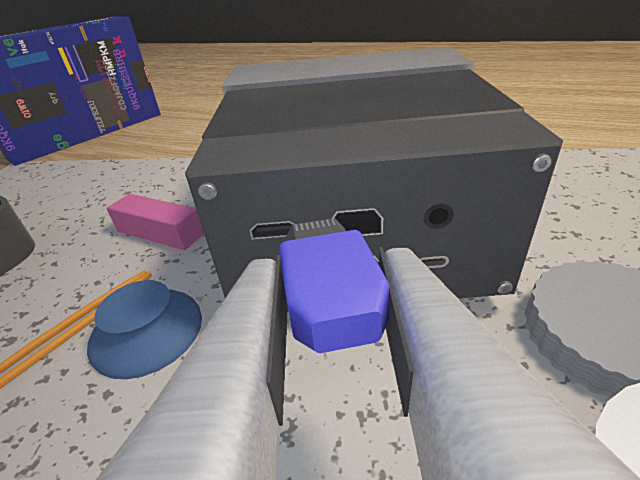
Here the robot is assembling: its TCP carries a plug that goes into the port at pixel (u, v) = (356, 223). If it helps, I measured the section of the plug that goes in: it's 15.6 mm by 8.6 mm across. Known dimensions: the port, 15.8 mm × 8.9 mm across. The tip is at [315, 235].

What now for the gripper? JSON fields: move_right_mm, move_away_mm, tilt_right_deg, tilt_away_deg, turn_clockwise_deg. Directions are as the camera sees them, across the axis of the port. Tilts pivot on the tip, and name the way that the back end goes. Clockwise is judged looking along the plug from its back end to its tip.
{"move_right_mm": 11.8, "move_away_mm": 9.7, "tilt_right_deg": -9, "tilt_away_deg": 7, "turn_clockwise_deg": 0}

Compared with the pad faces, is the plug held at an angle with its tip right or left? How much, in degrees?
Left, 8°
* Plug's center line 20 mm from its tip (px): [329, 279]
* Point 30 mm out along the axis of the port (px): [368, 291]
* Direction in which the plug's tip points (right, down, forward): [-0.17, -0.49, 0.86]
